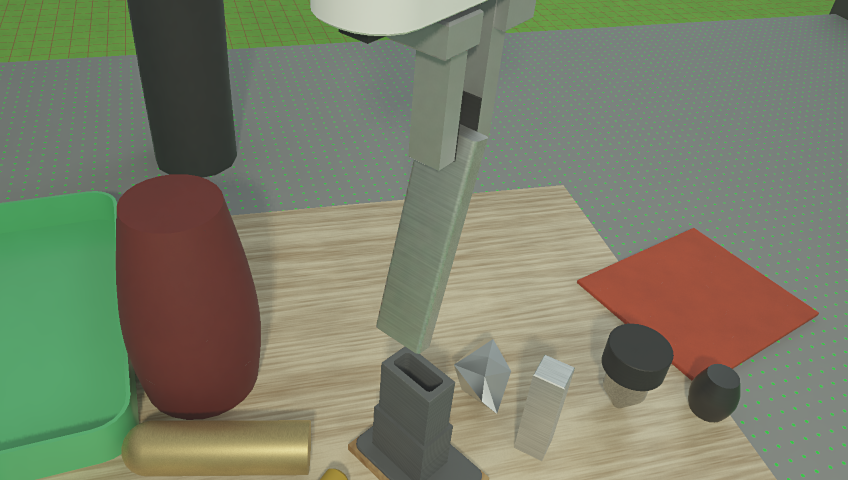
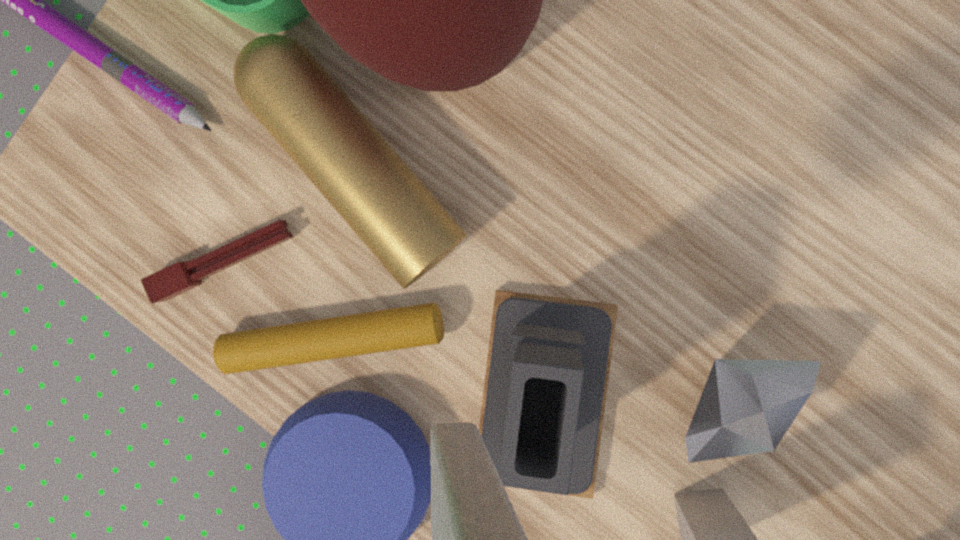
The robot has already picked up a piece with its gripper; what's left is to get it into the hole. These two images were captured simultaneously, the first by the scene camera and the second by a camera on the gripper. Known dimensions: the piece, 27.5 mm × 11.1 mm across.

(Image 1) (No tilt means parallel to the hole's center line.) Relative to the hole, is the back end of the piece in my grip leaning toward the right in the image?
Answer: Yes

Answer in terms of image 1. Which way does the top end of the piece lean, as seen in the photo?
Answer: Right

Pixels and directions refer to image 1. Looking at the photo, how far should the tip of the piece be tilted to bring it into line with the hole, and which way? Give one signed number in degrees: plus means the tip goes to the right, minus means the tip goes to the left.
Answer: 7.5°

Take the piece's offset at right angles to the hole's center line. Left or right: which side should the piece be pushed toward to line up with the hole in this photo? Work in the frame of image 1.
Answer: right

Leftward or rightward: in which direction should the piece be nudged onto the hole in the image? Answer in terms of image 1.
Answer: Rightward

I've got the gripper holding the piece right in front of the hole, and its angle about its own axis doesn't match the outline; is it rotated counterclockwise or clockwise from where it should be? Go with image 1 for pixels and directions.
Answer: It's rotated 6.7° counterclockwise from where it should be.

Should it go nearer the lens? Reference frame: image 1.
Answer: No

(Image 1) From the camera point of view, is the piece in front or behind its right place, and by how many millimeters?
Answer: In front, 17.1 mm

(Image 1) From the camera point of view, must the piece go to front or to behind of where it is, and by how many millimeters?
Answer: To behind, 17.1 mm

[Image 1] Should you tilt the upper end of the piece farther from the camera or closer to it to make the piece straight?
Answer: closer

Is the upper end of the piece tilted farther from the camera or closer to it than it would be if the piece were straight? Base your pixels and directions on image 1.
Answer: farther
